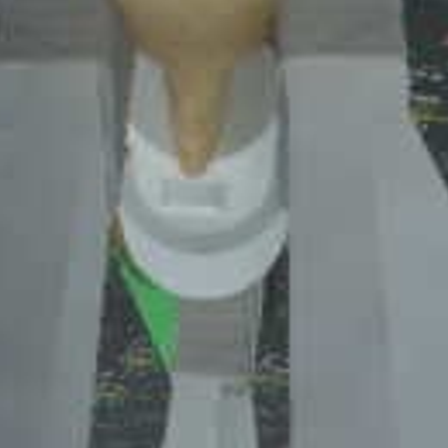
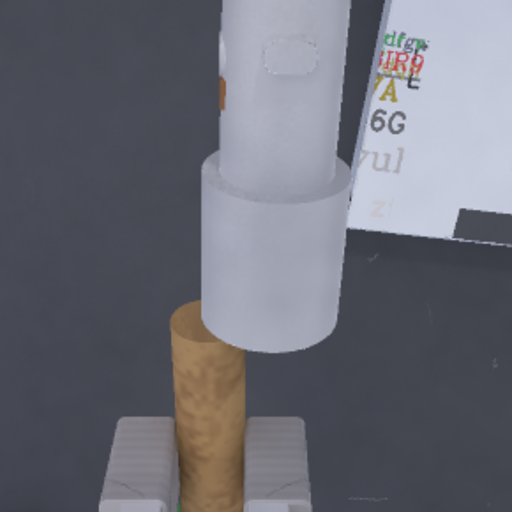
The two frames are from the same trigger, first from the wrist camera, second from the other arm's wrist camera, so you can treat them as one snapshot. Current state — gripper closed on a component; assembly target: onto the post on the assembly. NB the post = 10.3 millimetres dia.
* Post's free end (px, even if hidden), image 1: [139, 167]
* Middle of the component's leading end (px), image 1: [205, 215]
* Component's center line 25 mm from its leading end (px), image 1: [203, 149]
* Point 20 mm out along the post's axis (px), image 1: [124, 120]
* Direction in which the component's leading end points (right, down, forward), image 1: [-0.05, 0.45, 0.89]
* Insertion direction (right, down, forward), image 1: [-0.01, 0.42, 0.91]
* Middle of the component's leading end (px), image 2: [268, 315]
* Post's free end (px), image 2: [207, 320]
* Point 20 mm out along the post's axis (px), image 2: [204, 188]
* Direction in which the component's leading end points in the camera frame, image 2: [-0.04, 0.80, 0.60]
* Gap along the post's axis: 4.5 mm
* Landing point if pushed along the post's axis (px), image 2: [268, 343]
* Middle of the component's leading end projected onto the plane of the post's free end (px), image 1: [207, 223]
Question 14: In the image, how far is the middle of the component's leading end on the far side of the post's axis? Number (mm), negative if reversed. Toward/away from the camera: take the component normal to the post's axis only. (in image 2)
-5.4
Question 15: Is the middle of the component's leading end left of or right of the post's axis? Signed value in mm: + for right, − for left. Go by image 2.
8.2
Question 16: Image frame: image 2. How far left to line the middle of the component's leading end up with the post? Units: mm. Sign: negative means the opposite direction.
8.2
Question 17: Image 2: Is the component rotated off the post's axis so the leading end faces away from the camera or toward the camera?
Toward
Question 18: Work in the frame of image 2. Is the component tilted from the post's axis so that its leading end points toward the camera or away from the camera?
Toward
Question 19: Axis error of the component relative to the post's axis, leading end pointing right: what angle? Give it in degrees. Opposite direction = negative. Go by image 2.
-2
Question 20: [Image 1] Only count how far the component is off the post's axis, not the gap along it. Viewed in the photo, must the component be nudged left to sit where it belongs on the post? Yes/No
Yes
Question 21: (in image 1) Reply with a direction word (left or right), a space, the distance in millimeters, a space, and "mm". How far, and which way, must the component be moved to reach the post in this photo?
left 7.6 mm
